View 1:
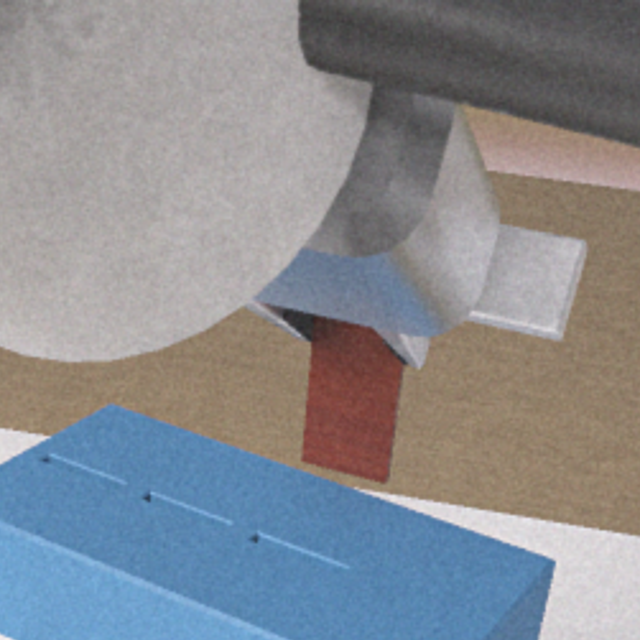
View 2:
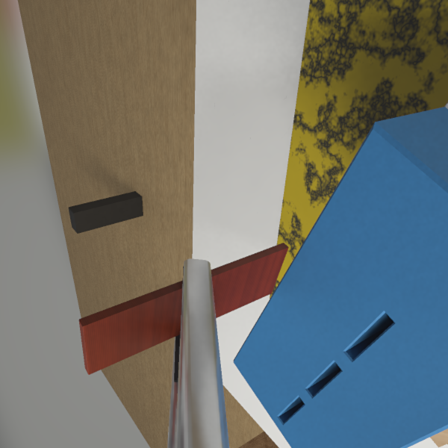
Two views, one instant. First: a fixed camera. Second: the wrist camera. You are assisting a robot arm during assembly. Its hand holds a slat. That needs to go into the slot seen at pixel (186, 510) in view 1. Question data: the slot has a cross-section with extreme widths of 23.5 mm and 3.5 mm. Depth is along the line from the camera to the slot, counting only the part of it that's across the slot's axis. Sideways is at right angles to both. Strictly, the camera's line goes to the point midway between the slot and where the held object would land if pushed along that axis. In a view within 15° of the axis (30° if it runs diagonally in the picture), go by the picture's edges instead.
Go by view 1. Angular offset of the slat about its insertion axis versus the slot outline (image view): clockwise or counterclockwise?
counterclockwise
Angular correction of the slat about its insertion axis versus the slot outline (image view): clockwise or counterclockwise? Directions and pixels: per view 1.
clockwise
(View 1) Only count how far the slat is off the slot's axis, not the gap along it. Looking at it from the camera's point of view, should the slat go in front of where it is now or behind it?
front
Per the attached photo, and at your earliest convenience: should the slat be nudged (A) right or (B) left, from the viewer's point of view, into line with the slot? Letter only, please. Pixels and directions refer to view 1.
B
